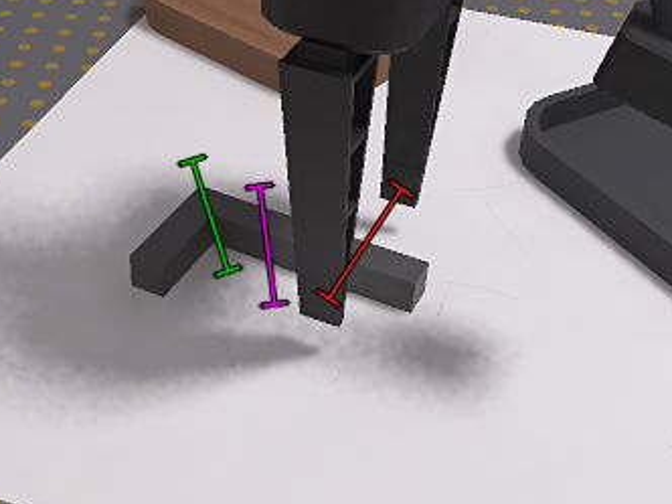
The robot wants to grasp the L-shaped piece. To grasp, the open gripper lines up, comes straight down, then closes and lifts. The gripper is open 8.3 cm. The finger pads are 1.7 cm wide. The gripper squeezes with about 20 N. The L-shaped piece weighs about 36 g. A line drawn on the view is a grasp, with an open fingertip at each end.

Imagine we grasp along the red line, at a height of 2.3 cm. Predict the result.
The fingers miss it, and close on air.
